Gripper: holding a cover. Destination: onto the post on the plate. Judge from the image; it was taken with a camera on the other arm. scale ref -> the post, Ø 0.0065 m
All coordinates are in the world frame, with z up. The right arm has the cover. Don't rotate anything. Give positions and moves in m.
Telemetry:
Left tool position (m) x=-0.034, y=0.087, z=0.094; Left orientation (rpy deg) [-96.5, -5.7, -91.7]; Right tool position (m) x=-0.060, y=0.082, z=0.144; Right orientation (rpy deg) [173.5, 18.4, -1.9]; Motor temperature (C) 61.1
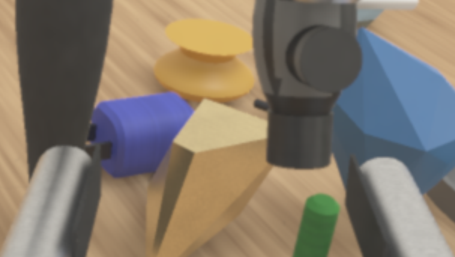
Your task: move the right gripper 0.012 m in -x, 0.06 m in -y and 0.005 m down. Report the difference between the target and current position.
x=-0.012, y=-0.060, z=-0.005
